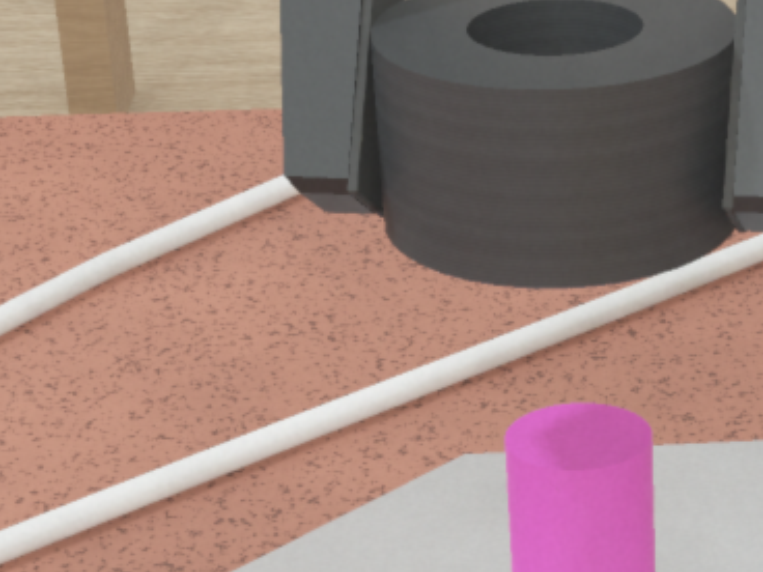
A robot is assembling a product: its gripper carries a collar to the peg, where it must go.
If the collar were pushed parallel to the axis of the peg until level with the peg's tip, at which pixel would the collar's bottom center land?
(572, 467)

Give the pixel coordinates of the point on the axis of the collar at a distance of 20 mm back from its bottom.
(555, 36)

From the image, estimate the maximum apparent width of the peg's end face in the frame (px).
147 px

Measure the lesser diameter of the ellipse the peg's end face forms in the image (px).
67 px

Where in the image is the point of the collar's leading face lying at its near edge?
(565, 289)

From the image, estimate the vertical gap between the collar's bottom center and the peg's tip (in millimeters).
30.0 mm

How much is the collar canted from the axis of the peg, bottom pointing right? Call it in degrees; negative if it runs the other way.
0

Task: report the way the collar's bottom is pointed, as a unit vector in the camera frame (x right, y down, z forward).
[0.01, 0.88, 0.47]

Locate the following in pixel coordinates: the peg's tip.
(578, 435)

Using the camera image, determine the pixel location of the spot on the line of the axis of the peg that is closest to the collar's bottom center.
(569, 190)

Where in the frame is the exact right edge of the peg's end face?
(652, 433)

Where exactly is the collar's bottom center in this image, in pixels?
(562, 217)

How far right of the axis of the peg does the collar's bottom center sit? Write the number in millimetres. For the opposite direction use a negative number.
-0.8

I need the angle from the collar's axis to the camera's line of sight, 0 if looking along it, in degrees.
67°

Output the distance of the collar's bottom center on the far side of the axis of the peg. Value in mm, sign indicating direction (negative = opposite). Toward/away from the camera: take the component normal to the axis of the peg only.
-7.7

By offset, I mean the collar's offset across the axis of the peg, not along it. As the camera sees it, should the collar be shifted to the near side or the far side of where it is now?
the far side

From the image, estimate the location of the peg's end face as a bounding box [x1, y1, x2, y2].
[504, 403, 652, 470]
